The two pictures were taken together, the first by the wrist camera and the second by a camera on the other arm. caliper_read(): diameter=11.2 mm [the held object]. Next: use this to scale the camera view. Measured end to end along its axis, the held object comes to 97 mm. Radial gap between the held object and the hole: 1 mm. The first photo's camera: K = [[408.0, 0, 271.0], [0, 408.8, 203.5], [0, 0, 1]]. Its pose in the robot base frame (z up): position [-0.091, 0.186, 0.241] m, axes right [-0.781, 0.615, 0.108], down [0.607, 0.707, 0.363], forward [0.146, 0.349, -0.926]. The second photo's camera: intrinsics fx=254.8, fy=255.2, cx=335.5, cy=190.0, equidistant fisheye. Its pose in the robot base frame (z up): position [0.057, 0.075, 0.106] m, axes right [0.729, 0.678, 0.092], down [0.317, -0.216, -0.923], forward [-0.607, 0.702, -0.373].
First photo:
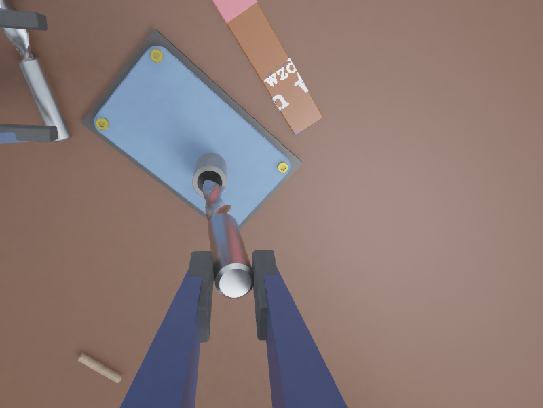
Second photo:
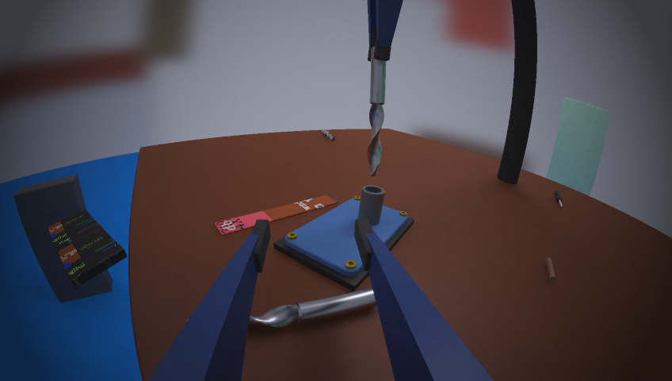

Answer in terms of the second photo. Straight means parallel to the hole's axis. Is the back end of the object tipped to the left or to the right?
left
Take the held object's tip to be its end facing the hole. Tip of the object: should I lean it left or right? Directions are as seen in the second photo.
Left.
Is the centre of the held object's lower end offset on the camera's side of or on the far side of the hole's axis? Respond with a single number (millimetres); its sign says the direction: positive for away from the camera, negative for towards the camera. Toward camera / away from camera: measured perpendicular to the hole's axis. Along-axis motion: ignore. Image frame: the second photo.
2
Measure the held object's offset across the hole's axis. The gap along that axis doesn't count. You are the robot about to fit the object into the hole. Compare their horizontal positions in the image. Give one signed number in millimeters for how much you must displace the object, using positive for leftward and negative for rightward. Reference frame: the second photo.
-2 mm
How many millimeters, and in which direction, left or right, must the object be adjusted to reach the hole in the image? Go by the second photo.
2 mm, right
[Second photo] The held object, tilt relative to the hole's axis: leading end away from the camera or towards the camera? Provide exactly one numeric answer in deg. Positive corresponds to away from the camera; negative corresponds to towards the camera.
-4
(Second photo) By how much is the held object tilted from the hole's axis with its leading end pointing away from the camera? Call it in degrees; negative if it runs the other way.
-4
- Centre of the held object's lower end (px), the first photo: [213, 187]
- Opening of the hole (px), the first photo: [209, 182]
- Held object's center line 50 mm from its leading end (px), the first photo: [221, 222]
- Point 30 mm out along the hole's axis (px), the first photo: [207, 203]
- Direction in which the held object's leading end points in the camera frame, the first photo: [-0.19, -0.31, 0.93]
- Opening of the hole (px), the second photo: [373, 189]
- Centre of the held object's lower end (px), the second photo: [373, 174]
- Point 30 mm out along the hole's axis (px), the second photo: [379, 151]
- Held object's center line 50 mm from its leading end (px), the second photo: [376, 108]
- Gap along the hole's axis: 11 mm
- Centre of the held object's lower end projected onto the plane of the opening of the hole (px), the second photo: [371, 188]
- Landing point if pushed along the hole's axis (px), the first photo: [214, 180]
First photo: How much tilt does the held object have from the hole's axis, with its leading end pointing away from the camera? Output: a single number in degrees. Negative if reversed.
3
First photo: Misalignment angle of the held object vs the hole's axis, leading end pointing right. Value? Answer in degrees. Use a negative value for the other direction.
-5
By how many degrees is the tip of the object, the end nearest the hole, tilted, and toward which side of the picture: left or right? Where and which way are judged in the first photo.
5° to the left
